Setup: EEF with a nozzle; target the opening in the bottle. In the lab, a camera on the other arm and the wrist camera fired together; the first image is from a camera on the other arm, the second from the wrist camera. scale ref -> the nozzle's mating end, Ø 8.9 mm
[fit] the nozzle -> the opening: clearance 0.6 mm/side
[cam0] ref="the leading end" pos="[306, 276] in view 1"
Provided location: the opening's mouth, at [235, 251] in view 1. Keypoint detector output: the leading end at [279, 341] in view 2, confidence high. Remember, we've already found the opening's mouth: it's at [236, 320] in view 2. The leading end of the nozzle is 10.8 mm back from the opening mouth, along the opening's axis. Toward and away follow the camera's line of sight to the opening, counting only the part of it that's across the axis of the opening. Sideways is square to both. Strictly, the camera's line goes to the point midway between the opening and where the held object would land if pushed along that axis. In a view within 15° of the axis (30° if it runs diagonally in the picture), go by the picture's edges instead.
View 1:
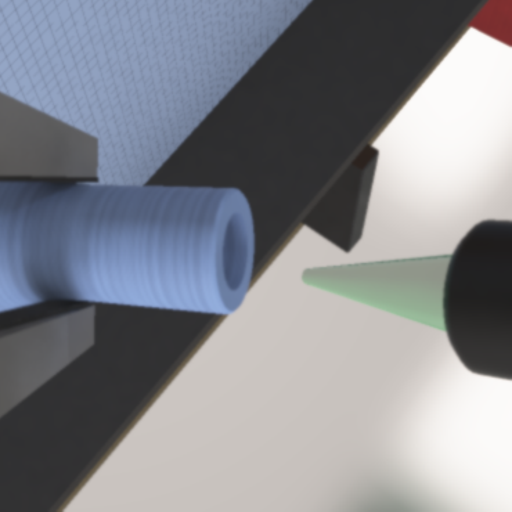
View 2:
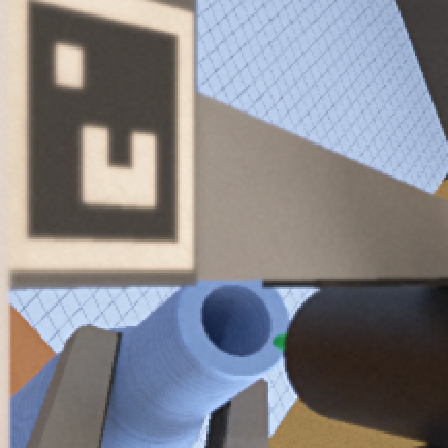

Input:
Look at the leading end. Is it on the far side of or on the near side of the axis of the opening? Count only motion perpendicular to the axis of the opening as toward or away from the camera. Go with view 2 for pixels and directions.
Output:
near side
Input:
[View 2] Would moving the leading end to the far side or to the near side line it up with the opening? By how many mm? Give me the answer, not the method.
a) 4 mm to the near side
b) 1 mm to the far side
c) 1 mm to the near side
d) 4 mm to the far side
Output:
d
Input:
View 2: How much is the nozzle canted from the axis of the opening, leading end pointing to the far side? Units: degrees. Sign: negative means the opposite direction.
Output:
+17
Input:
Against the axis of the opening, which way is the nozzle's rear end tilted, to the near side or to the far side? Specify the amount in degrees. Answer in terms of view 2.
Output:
17° to the near side
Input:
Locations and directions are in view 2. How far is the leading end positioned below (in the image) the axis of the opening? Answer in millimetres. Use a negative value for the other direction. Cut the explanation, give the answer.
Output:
+5
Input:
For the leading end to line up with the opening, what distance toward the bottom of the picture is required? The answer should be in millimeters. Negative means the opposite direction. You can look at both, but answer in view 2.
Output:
-5
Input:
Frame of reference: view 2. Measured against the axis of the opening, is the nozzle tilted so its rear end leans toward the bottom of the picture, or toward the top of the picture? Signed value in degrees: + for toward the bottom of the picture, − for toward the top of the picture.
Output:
+14
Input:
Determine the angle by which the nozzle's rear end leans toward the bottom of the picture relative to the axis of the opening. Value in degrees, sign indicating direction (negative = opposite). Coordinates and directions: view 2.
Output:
+14
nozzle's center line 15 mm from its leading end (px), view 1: [425, 290]
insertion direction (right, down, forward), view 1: [-0.88, -0.02, 0.48]
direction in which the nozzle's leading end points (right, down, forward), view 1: [-0.63, -0.01, 0.77]
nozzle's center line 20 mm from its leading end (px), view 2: [343, 350]
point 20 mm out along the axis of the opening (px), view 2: [306, 267]
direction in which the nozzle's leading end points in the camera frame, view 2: [-0.48, 0.00, 0.88]
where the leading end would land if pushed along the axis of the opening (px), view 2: [242, 367]
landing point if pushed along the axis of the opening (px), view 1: [219, 269]
